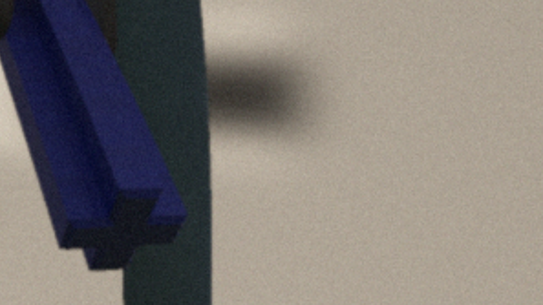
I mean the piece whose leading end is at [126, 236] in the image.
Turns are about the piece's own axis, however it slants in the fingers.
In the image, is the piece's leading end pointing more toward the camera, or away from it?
Toward
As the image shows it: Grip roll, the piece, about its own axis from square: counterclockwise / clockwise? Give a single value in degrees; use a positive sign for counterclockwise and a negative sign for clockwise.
+16
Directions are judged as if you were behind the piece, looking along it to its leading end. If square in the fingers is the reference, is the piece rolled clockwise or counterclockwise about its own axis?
Clockwise
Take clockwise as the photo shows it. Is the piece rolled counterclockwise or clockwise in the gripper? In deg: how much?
16° counterclockwise
